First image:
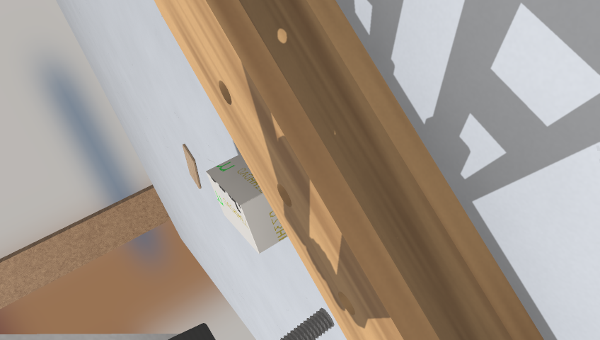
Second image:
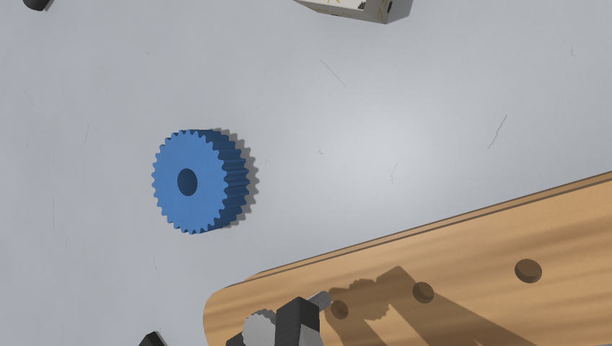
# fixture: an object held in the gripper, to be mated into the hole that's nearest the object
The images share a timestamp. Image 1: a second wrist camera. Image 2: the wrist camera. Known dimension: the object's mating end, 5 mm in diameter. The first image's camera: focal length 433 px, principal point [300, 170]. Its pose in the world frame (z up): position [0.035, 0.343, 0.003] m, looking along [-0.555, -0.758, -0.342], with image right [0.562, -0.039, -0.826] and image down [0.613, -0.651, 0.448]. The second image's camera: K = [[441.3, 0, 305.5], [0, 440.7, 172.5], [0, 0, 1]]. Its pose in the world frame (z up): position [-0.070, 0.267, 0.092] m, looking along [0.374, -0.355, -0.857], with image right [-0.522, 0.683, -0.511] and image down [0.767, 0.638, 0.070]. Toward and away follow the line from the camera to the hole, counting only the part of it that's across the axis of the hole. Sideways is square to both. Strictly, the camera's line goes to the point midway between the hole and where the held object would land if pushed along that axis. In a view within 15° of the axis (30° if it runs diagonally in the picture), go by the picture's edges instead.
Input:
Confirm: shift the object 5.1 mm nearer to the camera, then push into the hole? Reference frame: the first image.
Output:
Yes. It's already straight, so go ahead.
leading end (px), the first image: [327, 316]
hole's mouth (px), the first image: [346, 303]
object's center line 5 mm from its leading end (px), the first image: [310, 330]
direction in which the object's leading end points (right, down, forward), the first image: [0.81, -0.48, 0.34]
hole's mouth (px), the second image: [339, 309]
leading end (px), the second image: [324, 298]
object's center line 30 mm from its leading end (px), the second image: [261, 337]
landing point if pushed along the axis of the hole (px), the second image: [330, 294]
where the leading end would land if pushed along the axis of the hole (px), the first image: [341, 307]
